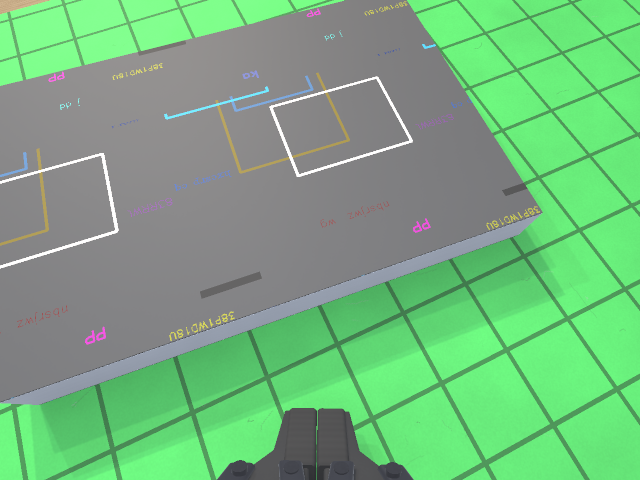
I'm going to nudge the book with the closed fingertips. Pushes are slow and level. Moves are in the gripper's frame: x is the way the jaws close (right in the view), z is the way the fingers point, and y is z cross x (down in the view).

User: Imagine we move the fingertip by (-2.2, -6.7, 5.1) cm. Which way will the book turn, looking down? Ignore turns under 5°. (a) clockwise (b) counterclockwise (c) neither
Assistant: c

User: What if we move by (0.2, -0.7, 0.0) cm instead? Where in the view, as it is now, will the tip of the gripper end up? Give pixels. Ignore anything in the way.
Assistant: (323, 413)
